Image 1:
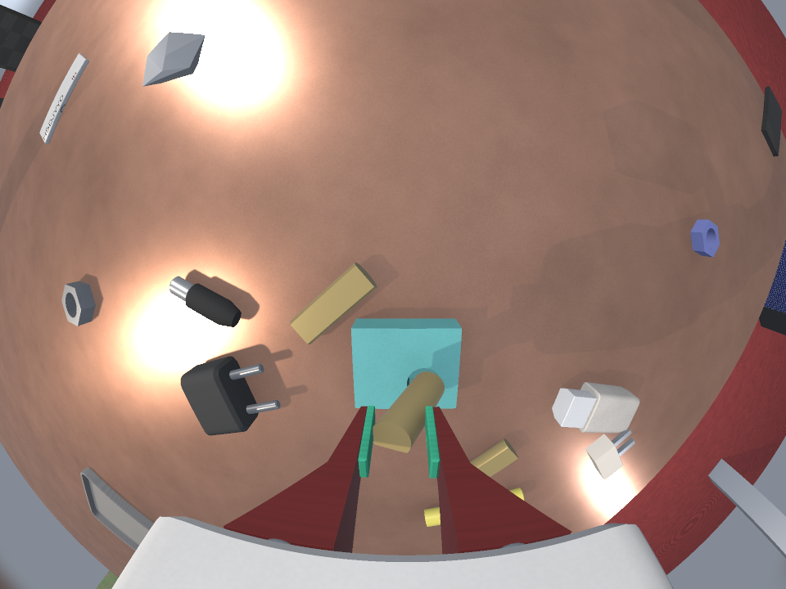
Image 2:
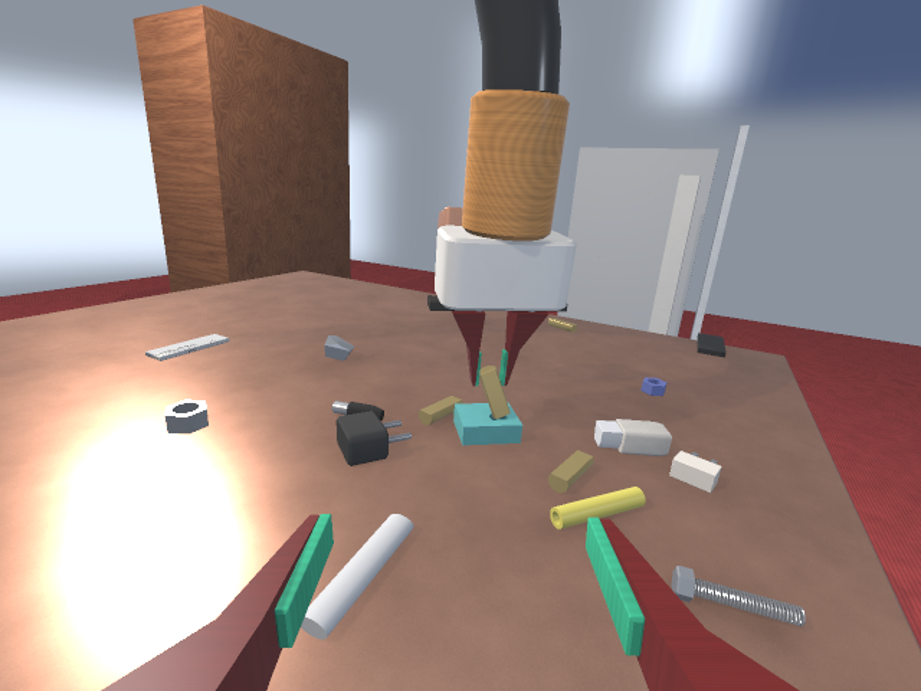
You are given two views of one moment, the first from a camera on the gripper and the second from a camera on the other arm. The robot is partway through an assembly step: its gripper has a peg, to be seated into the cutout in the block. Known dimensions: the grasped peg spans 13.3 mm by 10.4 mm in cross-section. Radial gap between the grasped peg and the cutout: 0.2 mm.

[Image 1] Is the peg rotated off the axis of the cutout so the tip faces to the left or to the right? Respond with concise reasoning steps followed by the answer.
Tip at (428, 386)
30 mm back along its center line: (400, 426)
If it were straight, that would be at (435, 429)
The difference has a component of 35.0 px to the left
At about 3.15 px/mm, that's 35.0 / 3.15 = 11.1 mm
Its back end leans asin(11.1 / 30) = 22° that way, so its tip points to the right
=> right
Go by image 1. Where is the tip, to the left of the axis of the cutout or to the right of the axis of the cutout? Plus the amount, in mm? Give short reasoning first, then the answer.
Tip at (428, 386), cutout at (423, 383)
Gap along the axis ≈ 2.6 mm
Pushed straight in, it lands at (428, 383)
Its miss has a component of 4.4 px to the right
Scale that way ≈ 2.45 px/mm
Offset = 4.4 / 2.45 = 1.8 mm
=> 1.8 mm right
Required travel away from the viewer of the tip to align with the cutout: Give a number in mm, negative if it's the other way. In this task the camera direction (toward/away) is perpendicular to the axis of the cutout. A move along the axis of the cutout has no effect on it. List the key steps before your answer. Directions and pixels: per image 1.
Image 1: tip at (428, 386), cutout at (423, 383)
Image 2: tip at (501, 414), cutout at (498, 417)
Let g be the gap along the axis, d the offset away from image 1's camera, and s the offset to the right in image 1
s ≈ 1.8 mm
In image 1 it looks 1.6 mm out along the axis: 0.46 g + 0.89 d - 0.01 s = 1.6
In image 2 it looks 2.5 mm out along the axis: 0.89 g - 0.41 d + 0.21 s = 2.5
Solving: g = 2.6 mm, d = 0.5 mm
=> -0.5
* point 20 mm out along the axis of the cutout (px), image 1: (427, 408)
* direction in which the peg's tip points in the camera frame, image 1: [0.40, -0.18, 0.90]
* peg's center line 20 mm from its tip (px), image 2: (493, 391)
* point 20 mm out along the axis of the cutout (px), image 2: (501, 392)
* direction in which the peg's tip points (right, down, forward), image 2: [0.32, 0.87, 0.37]
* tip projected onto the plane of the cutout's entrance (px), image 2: (501, 417)
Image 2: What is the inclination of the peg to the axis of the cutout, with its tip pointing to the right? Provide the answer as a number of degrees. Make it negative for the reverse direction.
21
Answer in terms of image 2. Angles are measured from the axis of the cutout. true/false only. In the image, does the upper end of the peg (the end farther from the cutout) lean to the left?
true
